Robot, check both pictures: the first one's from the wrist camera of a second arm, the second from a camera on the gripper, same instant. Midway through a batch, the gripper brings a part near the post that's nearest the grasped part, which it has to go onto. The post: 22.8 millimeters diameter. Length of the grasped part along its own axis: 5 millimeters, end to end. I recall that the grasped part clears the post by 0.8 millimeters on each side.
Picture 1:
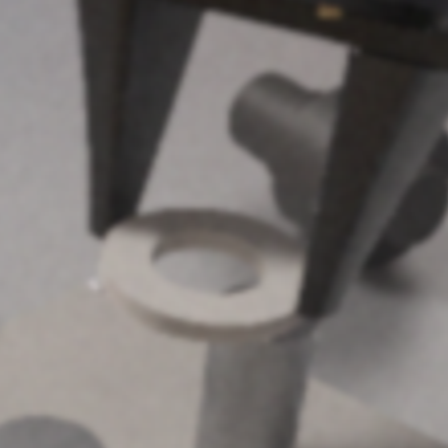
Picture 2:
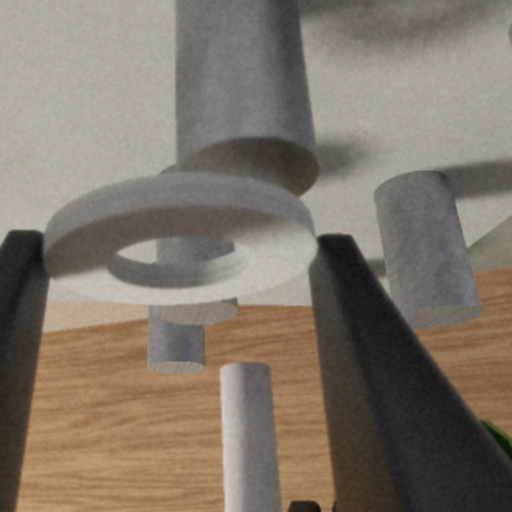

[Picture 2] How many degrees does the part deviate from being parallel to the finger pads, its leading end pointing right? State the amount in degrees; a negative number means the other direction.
-4
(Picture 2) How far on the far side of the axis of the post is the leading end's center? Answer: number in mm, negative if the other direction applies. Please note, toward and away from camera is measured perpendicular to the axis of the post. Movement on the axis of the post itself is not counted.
7.3
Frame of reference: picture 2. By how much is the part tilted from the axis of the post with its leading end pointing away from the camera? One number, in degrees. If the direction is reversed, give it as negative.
-2
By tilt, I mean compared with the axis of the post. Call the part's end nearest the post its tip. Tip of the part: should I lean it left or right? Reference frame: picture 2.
Right.
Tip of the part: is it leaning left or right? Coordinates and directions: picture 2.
Left.
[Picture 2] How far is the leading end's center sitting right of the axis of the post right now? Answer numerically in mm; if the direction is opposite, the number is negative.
-11.5
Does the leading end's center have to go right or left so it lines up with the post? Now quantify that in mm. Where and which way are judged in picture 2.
right, 11.5 mm
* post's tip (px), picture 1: x=266, y=312
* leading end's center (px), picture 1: x=206, y=281
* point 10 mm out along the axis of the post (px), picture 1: x=273, y=270
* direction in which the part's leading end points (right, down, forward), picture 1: [-0.07, 0.77, 0.63]
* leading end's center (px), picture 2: x=179, y=238
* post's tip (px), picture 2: x=246, y=179
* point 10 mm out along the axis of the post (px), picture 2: x=250, y=235
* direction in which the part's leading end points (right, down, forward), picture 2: [-0.05, -0.93, 0.37]
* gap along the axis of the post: 6.7 mm
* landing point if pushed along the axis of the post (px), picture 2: x=178, y=204
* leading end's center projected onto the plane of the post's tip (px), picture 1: x=202, y=309
